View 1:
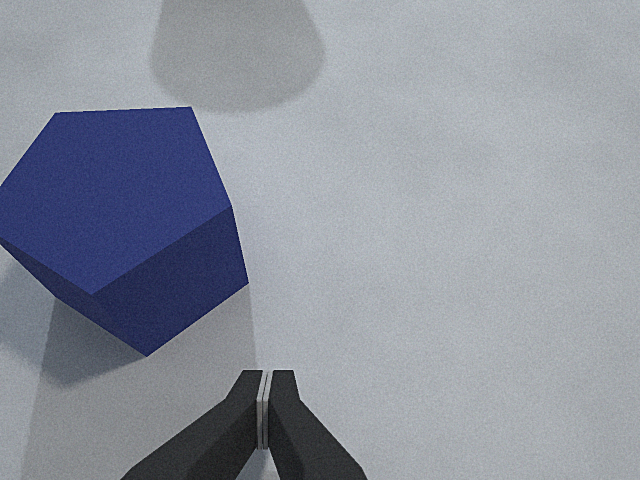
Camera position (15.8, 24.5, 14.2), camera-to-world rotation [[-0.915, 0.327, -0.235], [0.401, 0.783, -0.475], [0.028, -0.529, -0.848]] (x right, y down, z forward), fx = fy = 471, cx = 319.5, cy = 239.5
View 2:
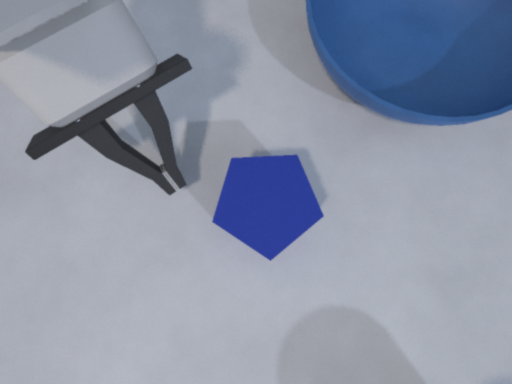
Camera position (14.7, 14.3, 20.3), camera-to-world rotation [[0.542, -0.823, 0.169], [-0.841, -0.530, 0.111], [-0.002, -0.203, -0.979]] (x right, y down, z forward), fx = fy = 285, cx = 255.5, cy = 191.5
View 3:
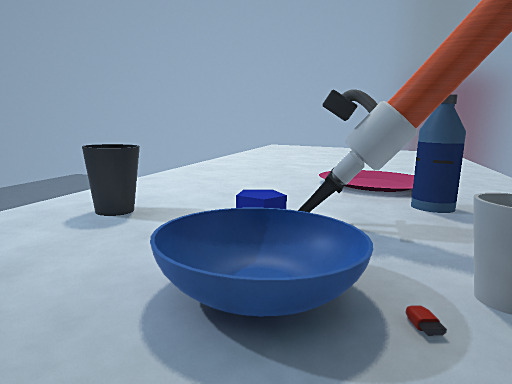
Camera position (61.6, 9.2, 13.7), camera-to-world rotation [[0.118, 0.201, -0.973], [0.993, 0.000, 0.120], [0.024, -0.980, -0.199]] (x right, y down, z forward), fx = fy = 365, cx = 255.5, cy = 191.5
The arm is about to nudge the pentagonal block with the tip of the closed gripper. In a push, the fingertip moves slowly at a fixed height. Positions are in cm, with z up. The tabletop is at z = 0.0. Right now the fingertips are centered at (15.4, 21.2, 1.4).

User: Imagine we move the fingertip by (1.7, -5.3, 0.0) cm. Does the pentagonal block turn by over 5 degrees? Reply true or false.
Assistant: false
